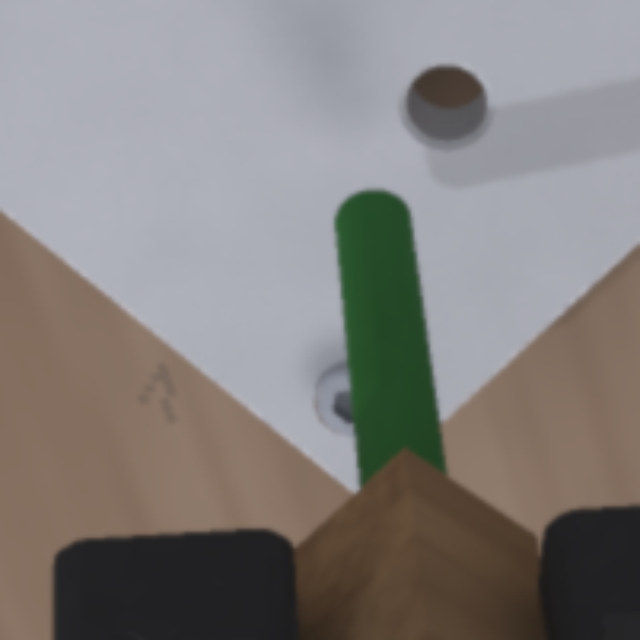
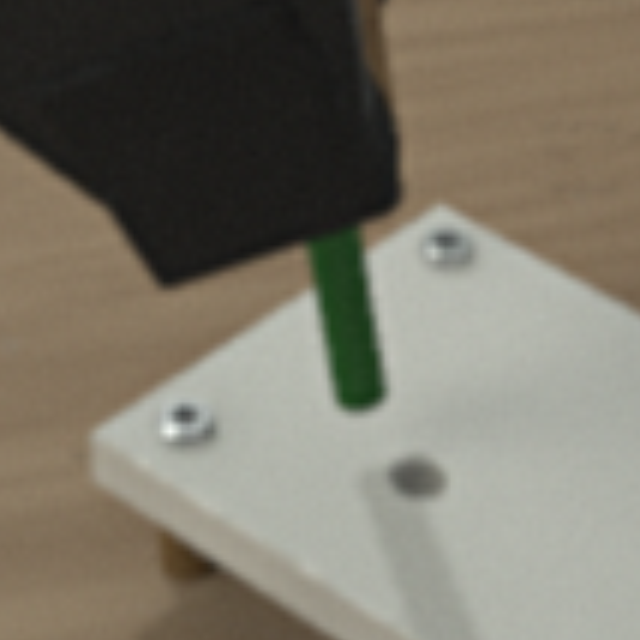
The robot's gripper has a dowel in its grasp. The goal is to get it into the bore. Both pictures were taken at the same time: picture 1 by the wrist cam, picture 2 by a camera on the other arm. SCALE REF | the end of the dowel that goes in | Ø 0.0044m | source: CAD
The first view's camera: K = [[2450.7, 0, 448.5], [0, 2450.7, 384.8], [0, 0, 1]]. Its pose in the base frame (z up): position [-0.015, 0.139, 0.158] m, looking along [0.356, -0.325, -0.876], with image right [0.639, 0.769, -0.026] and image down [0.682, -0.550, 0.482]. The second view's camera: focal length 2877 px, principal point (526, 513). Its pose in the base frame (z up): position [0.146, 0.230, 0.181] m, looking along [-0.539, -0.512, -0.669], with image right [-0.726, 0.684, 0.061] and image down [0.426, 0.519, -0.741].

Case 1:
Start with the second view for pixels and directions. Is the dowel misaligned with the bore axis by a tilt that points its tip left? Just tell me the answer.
no
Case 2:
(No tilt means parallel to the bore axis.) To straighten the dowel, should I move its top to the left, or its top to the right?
Top to the right
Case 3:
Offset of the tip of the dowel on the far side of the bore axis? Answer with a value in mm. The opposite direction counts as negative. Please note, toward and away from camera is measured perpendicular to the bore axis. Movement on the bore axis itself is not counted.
4
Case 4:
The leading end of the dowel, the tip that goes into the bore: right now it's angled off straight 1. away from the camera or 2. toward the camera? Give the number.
1
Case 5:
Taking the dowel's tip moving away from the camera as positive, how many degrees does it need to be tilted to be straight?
-7°
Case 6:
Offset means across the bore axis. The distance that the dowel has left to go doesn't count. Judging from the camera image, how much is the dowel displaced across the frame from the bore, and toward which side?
5 mm toward the left
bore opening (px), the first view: (446, 105)
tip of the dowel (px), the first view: (373, 221)
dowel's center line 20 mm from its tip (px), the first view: (398, 437)
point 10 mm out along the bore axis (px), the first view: (441, 176)
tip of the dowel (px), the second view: (360, 393)
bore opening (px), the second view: (421, 476)
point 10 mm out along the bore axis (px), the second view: (425, 380)
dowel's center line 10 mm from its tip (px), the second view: (345, 305)
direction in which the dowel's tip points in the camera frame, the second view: [0.08, 0.65, 0.75]
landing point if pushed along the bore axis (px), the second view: (359, 443)
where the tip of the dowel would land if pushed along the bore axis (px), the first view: (377, 183)
